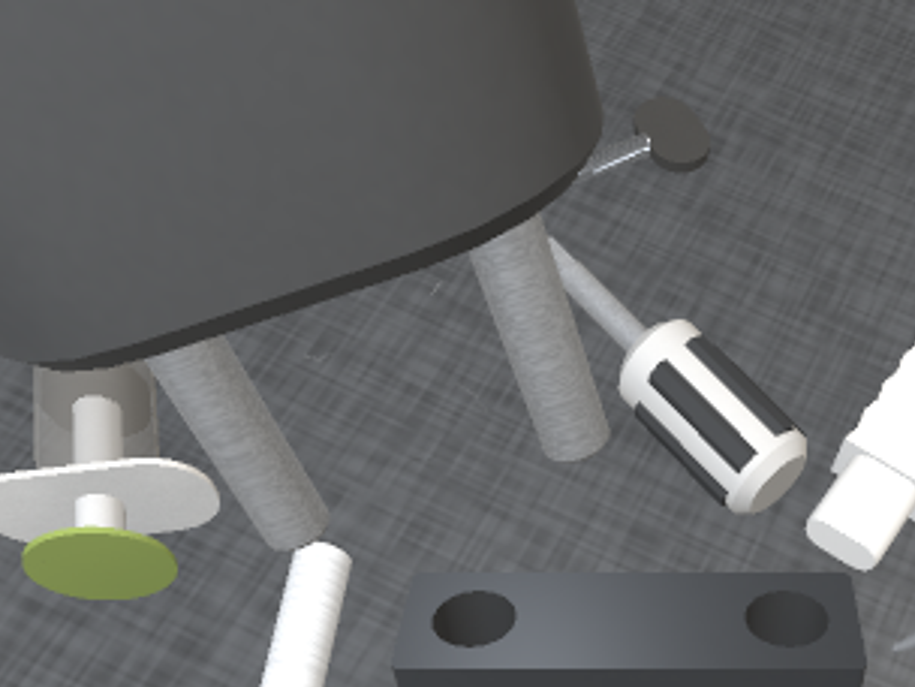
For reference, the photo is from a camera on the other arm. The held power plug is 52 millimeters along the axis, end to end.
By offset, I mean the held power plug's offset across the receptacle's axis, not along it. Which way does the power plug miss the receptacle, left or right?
left
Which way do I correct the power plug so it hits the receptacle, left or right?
right
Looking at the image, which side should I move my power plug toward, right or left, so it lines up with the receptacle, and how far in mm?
Right, 10.8 mm
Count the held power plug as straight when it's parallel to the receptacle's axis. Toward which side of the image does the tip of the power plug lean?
Right
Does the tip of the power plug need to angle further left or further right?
Further left
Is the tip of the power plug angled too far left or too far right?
Too far right
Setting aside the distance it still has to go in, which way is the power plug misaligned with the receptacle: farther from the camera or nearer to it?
Farther
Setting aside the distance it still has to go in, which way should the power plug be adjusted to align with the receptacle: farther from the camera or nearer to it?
Nearer
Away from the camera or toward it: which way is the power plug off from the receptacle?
away
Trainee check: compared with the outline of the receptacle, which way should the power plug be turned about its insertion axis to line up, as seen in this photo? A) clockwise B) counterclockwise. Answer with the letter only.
A
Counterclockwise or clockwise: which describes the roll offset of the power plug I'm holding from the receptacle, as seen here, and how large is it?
Counterclockwise, 10°.
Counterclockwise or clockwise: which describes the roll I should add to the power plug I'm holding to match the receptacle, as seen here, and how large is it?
Clockwise, 10°.
